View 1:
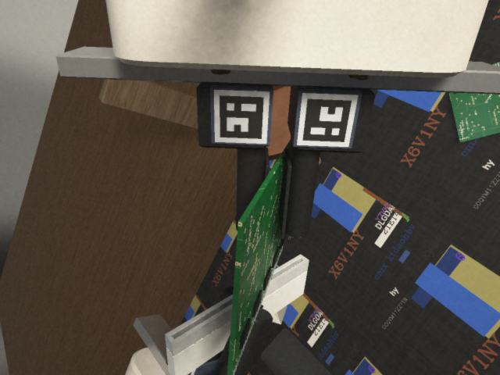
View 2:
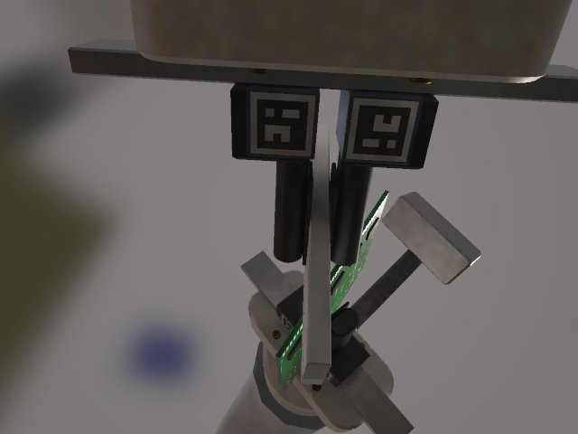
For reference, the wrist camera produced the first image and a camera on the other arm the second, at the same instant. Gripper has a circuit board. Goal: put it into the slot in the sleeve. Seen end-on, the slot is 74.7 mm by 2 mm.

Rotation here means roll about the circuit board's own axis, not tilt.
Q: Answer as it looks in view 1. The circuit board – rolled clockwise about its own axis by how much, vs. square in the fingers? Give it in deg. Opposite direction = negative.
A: 17
